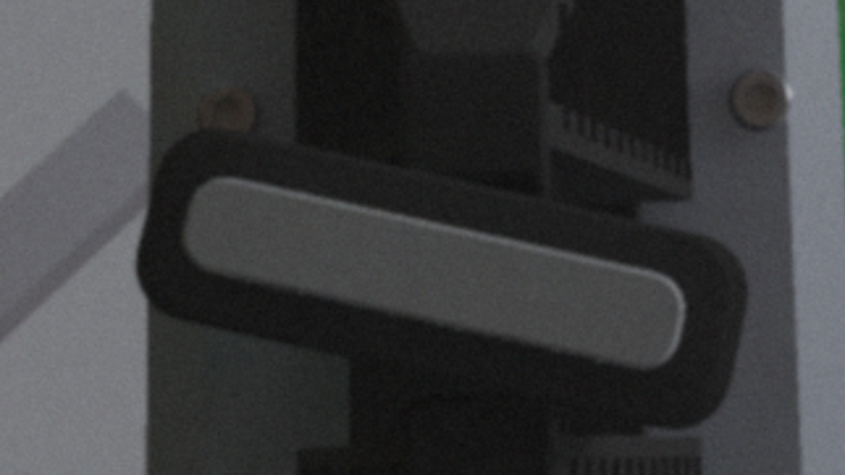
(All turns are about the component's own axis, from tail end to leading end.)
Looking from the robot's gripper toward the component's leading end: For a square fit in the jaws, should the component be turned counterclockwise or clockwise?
Clockwise
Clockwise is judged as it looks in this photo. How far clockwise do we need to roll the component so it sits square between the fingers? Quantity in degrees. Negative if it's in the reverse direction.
-14.1
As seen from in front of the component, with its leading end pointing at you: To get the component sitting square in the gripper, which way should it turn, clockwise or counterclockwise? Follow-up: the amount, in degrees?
14.1° counterclockwise
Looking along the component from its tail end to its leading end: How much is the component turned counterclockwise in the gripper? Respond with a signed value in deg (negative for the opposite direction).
14.1
